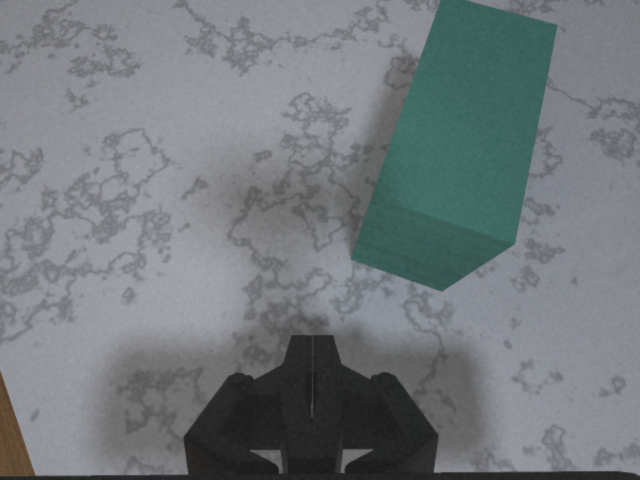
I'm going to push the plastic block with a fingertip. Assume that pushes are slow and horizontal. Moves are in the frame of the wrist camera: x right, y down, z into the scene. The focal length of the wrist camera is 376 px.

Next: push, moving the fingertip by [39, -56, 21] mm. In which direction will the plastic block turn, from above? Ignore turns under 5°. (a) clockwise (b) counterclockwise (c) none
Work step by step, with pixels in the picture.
The push goes from [312, 358] to [404, 211].
In the picture, it goes mostly up.
The center of mass is at [442, 155]. Projected to the push's height, it's at [434, 169].
The push's line passes through the center of mass.
Pushing up, through the center of mass, slides it with almost no turn.
Answer: c
